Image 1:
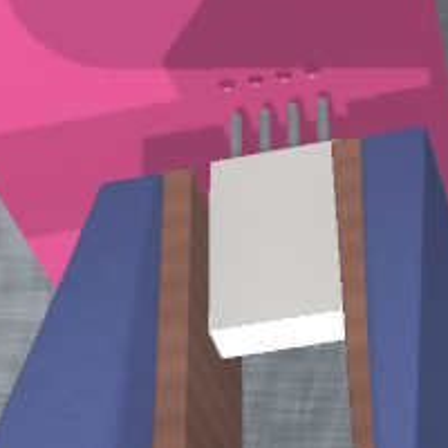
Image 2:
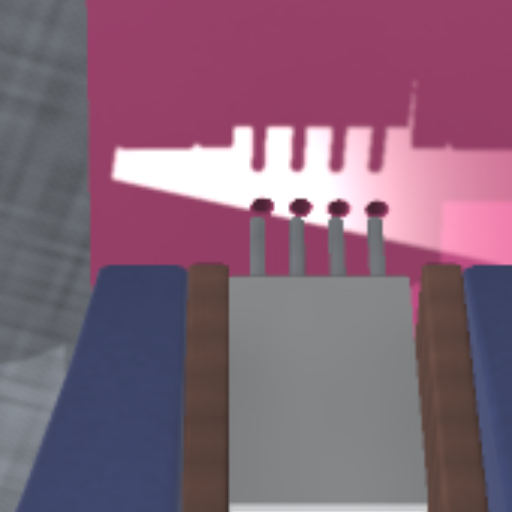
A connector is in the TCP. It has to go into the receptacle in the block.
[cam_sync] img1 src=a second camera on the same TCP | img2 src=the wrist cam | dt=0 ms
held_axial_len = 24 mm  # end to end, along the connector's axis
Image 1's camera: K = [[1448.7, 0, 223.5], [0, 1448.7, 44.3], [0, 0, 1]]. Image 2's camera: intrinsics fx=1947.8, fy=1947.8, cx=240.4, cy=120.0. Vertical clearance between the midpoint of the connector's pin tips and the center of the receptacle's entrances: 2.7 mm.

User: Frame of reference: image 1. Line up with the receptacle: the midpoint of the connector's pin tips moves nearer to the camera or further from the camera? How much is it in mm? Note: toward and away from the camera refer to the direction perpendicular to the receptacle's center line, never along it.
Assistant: nearer, 1.1 mm

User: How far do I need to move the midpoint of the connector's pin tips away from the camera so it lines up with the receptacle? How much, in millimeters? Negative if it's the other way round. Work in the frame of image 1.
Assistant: -1.1

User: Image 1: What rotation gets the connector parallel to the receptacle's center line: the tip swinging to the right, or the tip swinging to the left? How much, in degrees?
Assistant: left, 1 deg

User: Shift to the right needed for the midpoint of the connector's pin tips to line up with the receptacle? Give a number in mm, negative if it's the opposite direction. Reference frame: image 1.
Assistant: -0.6

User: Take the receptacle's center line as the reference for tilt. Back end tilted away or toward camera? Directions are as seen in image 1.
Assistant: toward
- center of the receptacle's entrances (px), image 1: [269, 78]
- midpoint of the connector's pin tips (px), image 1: [278, 109]
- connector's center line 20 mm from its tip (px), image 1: [285, 297]
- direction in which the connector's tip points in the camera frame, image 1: [0.00, -0.69, 0.72]
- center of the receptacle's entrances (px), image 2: [319, 208]
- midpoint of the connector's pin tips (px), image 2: [315, 221]
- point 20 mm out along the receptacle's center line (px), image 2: [330, 433]
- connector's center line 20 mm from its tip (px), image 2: [325, 474]
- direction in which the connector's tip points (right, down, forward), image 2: [0.00, -0.69, 0.72]
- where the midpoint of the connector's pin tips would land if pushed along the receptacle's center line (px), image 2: [314, 194]
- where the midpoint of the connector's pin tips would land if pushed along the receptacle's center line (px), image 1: [276, 85]

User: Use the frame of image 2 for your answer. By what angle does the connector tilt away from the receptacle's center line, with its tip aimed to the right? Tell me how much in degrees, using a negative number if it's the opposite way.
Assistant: 0
